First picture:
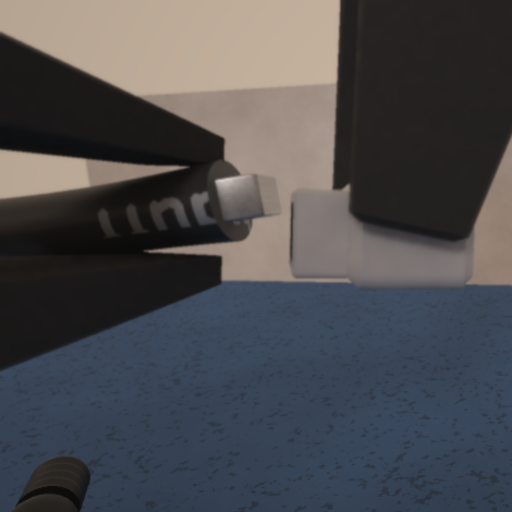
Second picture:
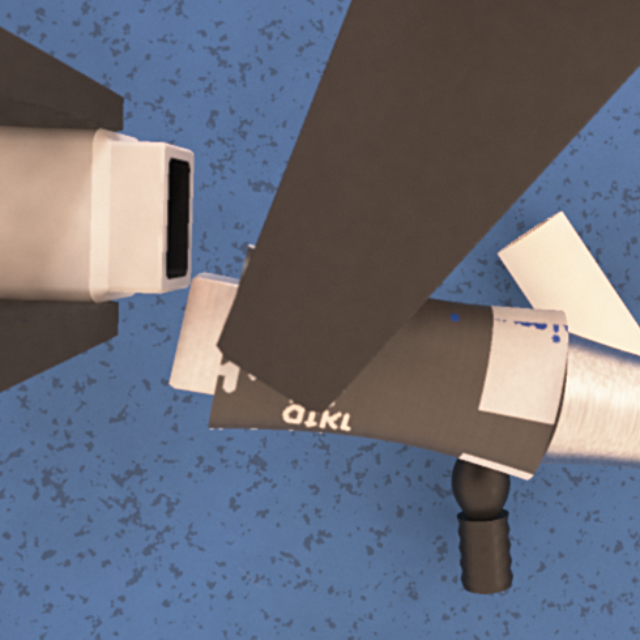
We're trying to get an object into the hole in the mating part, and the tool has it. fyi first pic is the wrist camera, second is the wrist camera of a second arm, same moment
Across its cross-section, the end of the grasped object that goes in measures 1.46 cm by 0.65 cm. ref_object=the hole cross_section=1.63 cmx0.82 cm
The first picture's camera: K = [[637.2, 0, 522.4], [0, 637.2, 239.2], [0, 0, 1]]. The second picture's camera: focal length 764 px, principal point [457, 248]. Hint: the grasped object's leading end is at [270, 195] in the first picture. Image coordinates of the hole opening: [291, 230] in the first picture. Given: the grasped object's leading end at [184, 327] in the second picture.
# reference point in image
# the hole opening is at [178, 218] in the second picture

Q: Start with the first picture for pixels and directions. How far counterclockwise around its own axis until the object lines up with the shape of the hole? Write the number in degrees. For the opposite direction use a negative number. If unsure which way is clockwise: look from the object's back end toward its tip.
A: 0

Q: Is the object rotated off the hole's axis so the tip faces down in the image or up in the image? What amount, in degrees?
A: 12° up

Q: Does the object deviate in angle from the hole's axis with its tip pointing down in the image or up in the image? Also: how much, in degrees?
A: 12° up

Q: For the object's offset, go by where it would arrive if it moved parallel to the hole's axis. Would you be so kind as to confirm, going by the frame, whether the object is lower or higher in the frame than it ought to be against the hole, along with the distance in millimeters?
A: Higher, 5.2 mm

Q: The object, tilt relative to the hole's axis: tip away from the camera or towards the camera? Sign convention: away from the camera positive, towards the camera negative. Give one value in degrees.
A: -11

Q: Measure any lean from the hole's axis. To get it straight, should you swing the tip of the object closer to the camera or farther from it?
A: farther

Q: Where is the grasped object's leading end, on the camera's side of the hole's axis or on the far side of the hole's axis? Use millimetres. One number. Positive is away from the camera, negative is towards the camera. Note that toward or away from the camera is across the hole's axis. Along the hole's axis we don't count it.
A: 14.1

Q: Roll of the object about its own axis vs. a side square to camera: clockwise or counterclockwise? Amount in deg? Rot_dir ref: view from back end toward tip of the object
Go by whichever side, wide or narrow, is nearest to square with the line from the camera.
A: 3° counterclockwise

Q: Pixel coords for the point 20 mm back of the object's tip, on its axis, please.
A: [136, 216]

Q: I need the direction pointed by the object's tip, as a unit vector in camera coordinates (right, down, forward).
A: [0.97, -0.17, 0.17]

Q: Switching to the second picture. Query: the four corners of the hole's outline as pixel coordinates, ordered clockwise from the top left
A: [168, 156], [190, 161], [187, 276], [165, 280]

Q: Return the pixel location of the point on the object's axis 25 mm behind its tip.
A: [371, 362]

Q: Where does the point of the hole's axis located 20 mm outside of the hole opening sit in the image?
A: [324, 223]

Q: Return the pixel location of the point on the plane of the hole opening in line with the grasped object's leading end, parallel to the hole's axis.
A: [161, 326]

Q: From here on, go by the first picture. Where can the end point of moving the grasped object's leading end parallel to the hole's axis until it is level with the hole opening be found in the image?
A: [290, 195]

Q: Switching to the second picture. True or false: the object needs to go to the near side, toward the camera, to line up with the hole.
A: False

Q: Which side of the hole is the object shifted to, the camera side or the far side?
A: The camera side, 4.2 mm.
